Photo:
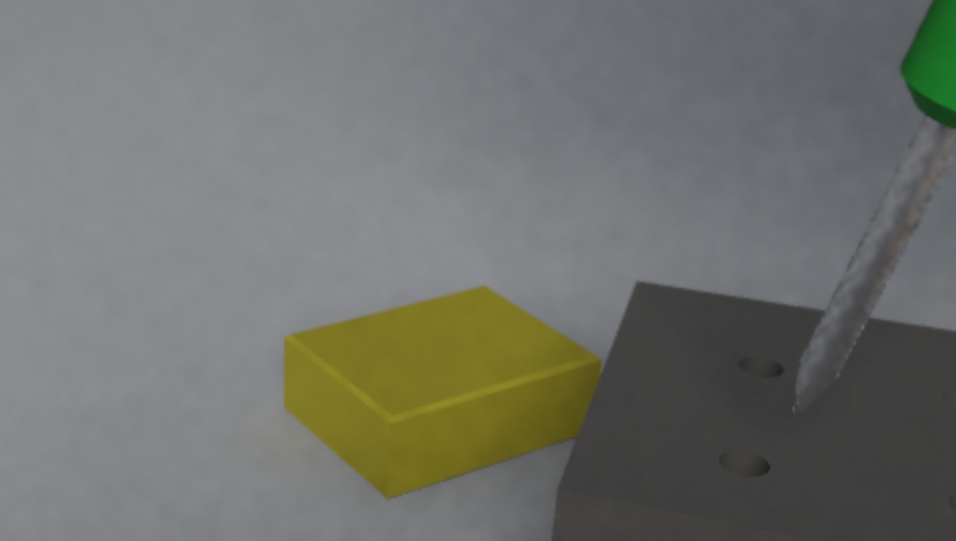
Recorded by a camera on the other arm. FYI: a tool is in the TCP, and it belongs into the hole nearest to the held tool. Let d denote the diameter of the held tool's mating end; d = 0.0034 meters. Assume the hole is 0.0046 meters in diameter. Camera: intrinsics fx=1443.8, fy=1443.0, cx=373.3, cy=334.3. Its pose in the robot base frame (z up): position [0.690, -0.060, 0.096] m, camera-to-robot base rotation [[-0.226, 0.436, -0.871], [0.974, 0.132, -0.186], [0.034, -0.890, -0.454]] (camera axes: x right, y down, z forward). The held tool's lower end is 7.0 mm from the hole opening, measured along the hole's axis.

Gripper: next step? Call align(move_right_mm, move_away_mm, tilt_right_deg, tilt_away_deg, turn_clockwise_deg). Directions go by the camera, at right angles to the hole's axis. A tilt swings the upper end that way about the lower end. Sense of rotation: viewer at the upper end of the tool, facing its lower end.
align(-3.5, 1.8, -13, 5, 0)
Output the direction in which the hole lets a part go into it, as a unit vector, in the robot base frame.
[0.00, 0.00, -1.00]
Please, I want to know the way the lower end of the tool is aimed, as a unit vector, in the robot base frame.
[-0.10, -0.22, -0.97]
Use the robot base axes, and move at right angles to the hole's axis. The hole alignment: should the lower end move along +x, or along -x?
-x
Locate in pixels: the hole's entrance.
(744, 463)
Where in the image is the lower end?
(794, 413)
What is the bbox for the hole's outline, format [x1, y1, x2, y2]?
[719, 450, 769, 477]
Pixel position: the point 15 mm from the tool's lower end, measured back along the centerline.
(867, 274)
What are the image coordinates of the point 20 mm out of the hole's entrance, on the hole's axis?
(779, 263)
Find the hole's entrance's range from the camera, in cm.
13.6 cm
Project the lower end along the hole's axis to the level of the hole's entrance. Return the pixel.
(782, 481)
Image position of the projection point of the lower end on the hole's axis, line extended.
(756, 397)
